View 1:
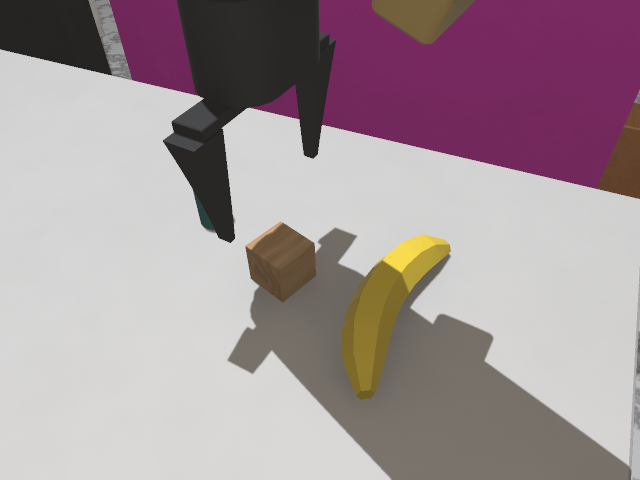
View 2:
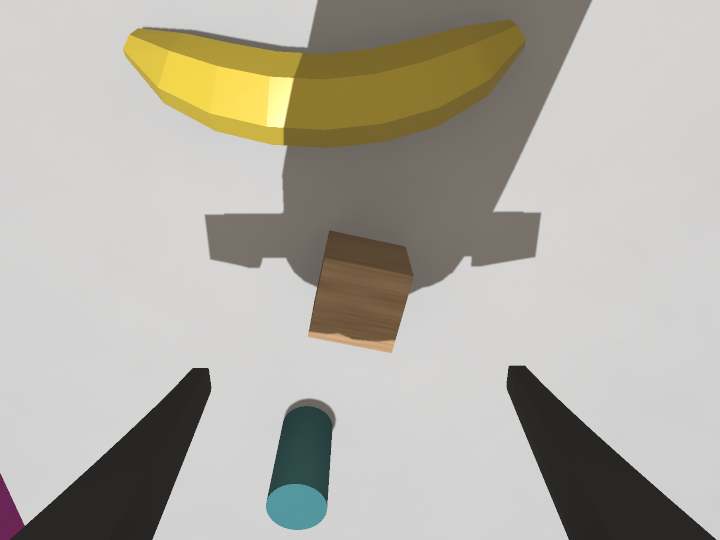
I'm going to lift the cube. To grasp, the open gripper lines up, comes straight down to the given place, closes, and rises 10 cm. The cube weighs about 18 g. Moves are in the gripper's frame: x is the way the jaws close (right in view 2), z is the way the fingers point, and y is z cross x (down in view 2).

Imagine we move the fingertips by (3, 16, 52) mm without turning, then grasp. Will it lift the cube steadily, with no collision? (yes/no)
no
